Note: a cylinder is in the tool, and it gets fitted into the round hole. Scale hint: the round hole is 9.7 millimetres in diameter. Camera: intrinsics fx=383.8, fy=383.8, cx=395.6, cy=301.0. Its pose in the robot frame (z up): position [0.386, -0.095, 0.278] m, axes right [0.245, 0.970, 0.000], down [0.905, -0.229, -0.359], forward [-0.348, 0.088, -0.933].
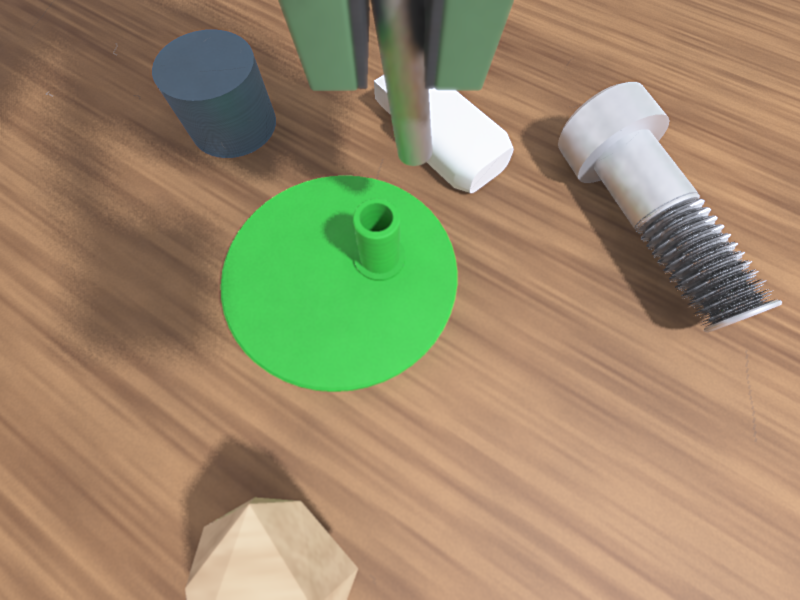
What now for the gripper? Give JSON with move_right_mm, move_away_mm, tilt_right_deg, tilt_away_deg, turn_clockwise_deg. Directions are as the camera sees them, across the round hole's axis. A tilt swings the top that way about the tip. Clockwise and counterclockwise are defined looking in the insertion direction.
{"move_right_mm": -10.8, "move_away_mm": -14.0, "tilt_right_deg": 7, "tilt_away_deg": 0, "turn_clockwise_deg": 0}
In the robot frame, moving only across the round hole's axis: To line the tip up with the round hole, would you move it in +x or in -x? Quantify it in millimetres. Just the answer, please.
11 mm +x
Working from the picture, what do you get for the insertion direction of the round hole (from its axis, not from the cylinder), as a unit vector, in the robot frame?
[0.00, 0.00, -1.00]
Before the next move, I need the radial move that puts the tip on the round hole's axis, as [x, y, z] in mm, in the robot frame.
[10.9, -13.8, 0.0]
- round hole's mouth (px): (376, 217)
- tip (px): (415, 151)
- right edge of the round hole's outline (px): (393, 217)
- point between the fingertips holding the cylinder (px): (396, 47)
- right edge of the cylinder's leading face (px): (432, 150)
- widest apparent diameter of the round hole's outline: 34 px
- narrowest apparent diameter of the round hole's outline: 29 px
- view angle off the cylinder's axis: 42°
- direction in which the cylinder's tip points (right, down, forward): [0.13, 0.35, 0.93]
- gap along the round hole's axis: 10 mm
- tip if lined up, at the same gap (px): (374, 194)
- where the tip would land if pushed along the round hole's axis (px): (413, 177)
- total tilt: 7°
